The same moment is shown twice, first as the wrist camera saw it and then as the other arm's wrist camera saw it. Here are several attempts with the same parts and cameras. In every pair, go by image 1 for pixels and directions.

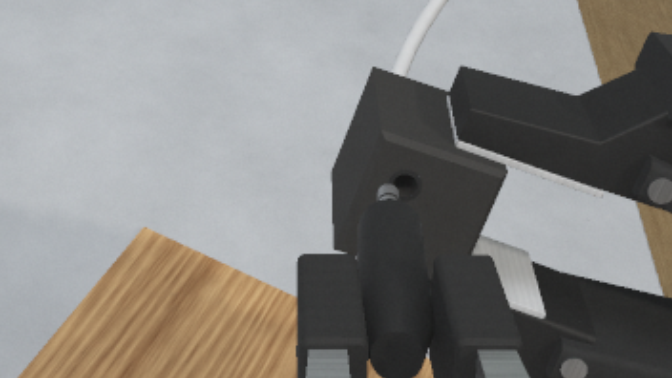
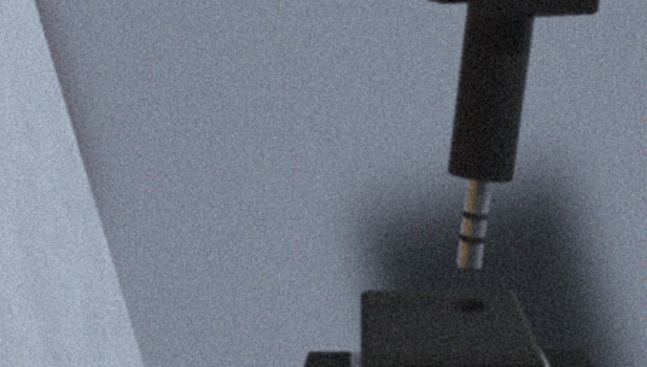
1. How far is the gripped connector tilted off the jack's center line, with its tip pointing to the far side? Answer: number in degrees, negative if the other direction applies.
7.9
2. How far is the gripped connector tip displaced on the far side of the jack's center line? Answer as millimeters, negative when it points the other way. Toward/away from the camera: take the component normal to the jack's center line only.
-1.6
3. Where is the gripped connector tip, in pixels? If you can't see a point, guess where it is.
(388, 193)
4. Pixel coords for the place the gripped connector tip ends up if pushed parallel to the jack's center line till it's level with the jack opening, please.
(386, 179)

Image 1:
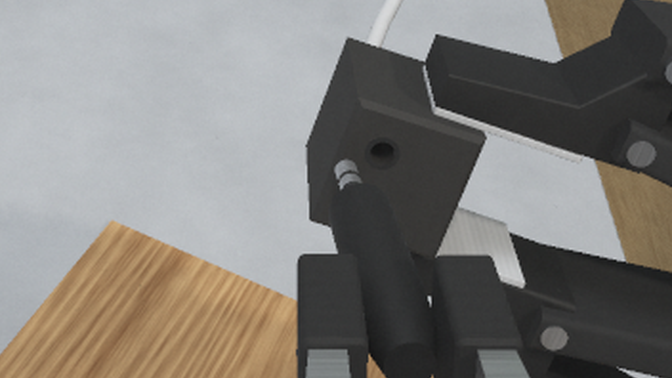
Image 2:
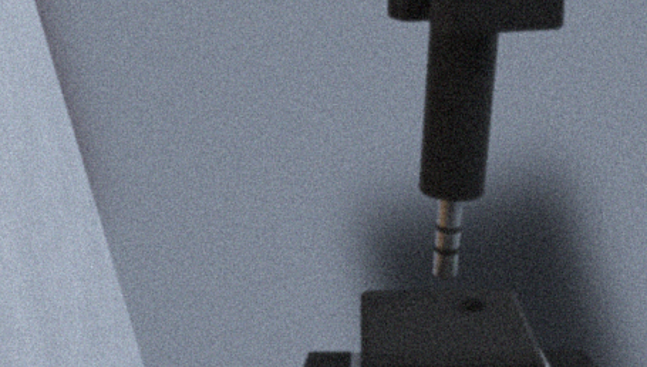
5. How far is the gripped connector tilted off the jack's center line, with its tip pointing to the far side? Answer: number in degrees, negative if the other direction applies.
0.2
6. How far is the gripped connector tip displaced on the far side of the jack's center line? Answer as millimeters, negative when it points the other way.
0.3
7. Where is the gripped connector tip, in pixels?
(345, 168)
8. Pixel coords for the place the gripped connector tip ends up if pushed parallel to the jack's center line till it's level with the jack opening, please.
(344, 161)

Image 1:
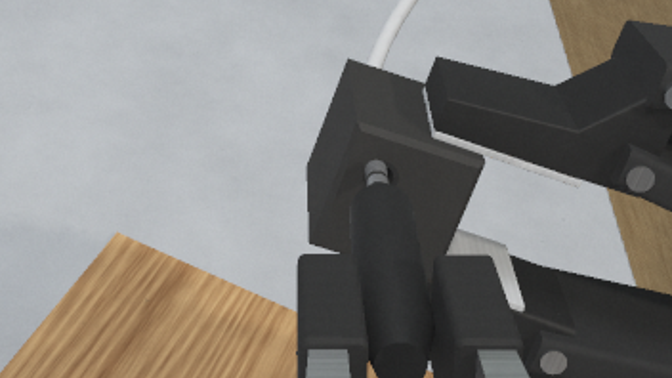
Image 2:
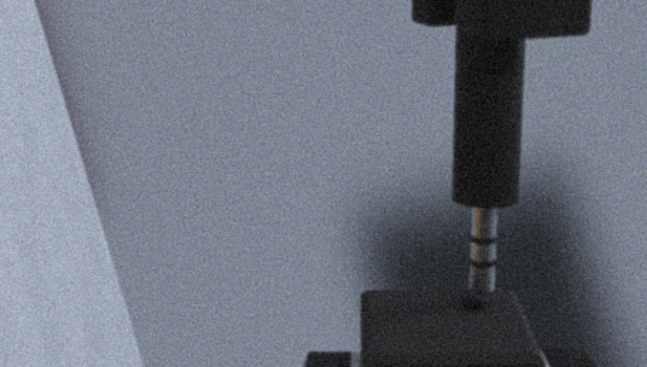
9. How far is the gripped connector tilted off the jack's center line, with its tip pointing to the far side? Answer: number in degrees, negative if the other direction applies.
1.1
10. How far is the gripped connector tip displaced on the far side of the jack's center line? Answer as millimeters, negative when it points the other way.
-2.5
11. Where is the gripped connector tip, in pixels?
(375, 168)
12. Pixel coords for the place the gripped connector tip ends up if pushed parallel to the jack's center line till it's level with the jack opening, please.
(374, 164)

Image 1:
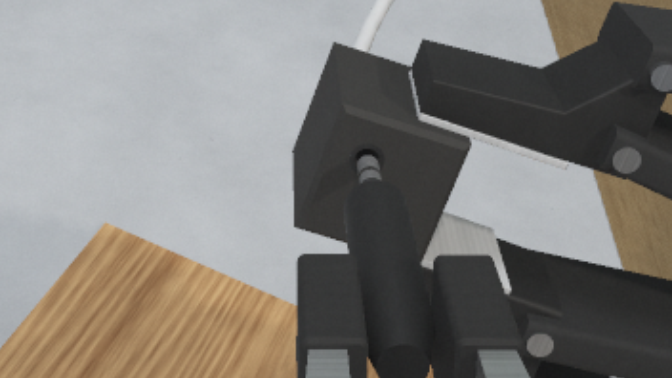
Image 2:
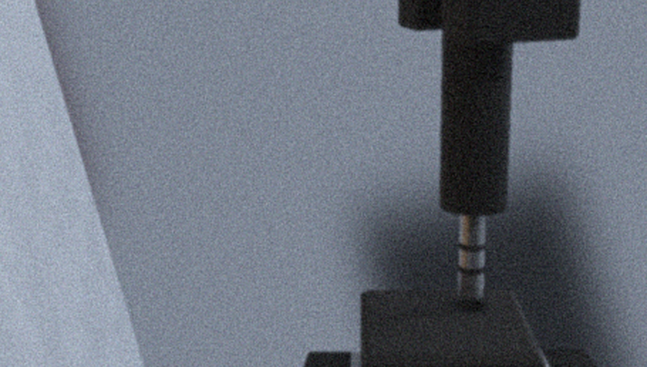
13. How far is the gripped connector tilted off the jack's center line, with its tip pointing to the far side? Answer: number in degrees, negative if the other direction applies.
0.0
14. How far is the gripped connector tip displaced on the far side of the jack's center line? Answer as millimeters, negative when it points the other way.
0.0
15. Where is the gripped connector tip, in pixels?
(367, 163)
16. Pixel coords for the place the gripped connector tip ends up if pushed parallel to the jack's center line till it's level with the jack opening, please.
(366, 159)

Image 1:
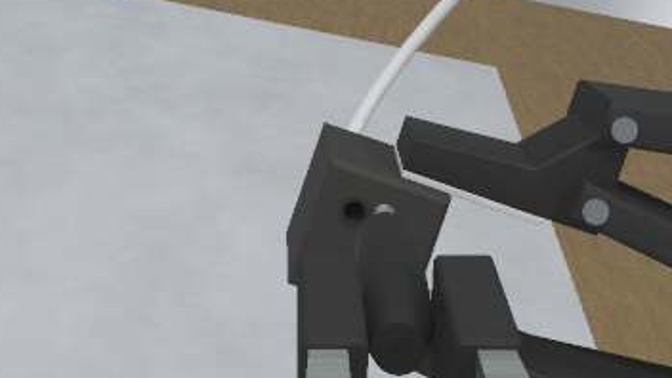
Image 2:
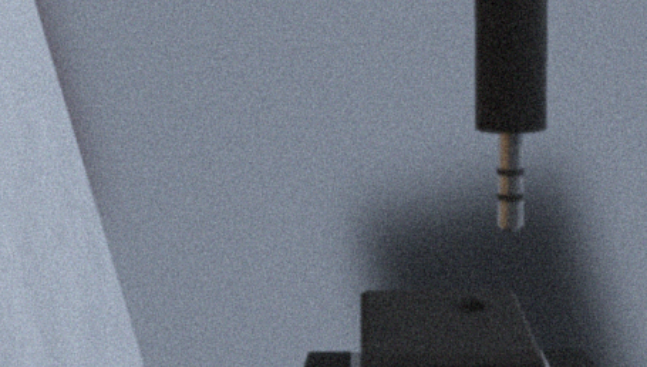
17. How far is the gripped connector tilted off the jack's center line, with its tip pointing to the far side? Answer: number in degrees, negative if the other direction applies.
1.1
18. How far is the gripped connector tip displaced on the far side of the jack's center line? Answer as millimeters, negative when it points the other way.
-2.7
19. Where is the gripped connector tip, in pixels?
(384, 213)
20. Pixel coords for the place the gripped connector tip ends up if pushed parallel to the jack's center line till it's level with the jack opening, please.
(376, 190)

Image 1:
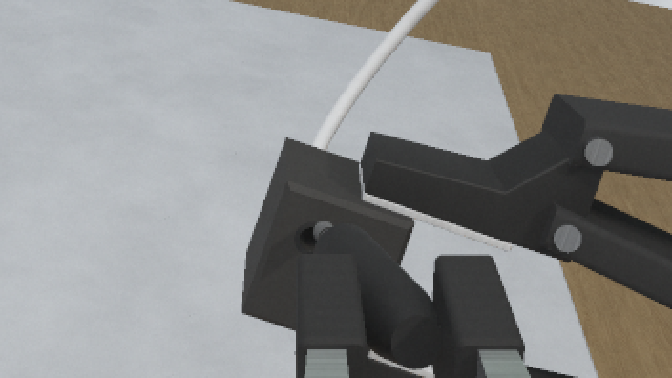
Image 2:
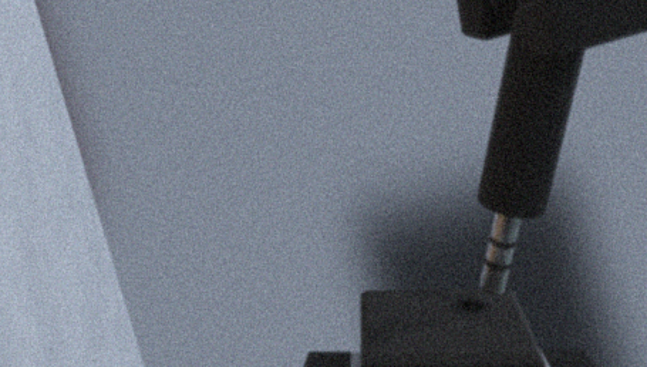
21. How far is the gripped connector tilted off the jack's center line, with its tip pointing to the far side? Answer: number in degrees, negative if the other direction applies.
4.1
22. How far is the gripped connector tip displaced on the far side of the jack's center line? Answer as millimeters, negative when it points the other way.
-2.2
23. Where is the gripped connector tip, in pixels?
(323, 231)
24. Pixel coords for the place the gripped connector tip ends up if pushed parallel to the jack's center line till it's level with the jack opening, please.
(322, 225)
